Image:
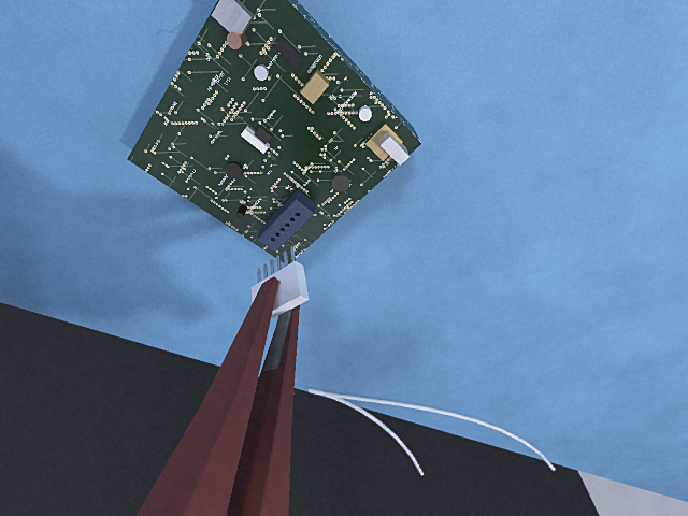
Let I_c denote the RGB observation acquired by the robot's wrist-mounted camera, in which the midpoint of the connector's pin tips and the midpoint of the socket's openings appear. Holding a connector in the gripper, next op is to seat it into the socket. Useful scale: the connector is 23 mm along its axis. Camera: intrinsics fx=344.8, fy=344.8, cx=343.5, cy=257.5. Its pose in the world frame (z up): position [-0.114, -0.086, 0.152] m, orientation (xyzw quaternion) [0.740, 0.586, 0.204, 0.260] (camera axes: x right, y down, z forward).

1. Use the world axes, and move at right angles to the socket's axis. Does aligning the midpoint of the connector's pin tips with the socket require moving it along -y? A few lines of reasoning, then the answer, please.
Move right ≈ 0.8 mm, along [0.51, 0.86, 0.00]
Move farther from the camera ≈ -1.3 mm, along [0.86, -0.51, 0.00]
y: 0.8 × 0.86 + -1.3 × -0.51 = 1.4 mm
Answer: No
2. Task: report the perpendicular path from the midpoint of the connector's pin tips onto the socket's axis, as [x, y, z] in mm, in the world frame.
[-0.7, 1.4, 0.0]
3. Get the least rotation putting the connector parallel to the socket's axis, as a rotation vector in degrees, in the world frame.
[8, -19, 0]
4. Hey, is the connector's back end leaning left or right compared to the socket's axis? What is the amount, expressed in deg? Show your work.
Leading end at [274, 258]
20 mm back along its center line: [279, 304]
If it were straight, that would be at [265, 295]
The difference has a component of 16.4 px right
At about 2.93 px/mm, that's 16.4 / 2.93 = 5.6 mm
Its back end leans asin(5.6 / 20) = 16° that way, so its leading end points left
Answer: 16° right
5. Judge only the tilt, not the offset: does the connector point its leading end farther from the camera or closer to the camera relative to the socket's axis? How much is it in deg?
13° closer
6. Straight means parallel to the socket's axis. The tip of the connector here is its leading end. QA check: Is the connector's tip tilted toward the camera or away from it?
The tip is tilted 13° toward the camera.
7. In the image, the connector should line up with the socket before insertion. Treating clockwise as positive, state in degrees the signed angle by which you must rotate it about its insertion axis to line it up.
-11°
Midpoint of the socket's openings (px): [284, 227]
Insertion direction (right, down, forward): [0.00, -0.62, 0.78]
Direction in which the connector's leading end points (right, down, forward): [-0.20, -0.81, 0.56]
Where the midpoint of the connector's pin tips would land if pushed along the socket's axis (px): [282, 229]
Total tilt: 20°
